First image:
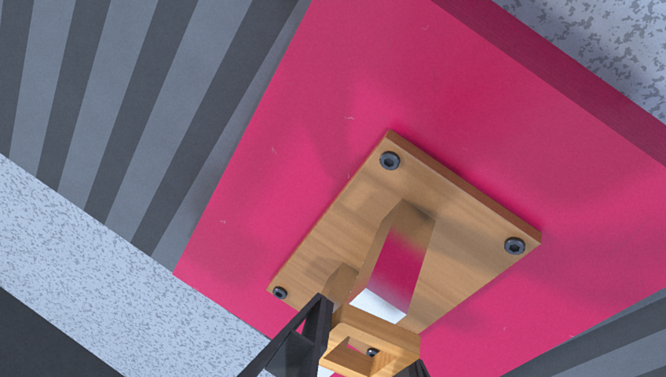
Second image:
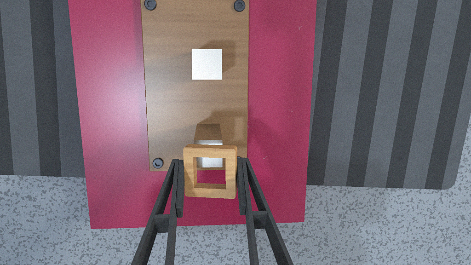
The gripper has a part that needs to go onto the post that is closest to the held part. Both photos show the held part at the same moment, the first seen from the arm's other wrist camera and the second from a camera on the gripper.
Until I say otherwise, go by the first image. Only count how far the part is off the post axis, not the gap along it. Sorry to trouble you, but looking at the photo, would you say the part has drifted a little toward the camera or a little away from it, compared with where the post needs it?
toward
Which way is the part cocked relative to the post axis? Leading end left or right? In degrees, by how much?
11° left
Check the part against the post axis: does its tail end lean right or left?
Right
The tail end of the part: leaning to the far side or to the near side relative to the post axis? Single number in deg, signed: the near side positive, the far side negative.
-3
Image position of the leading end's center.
(362, 337)
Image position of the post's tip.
(373, 312)
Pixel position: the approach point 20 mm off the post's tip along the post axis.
(351, 372)
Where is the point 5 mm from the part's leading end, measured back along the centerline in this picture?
(359, 354)
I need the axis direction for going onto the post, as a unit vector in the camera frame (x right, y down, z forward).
[0.34, -0.59, 0.74]
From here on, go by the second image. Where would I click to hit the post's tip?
(208, 153)
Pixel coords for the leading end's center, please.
(212, 168)
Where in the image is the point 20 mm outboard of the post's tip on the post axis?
(208, 167)
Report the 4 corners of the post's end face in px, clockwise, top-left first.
(193, 140), (222, 140), (222, 167), (194, 167)
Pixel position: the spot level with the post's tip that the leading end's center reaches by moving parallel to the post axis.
(211, 160)
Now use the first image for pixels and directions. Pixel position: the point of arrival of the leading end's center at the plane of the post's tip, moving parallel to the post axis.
(375, 303)
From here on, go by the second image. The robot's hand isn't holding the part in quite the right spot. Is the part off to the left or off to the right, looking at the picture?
It's off to the right.
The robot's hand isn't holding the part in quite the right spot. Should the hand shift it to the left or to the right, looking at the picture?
It should shift it to the left.
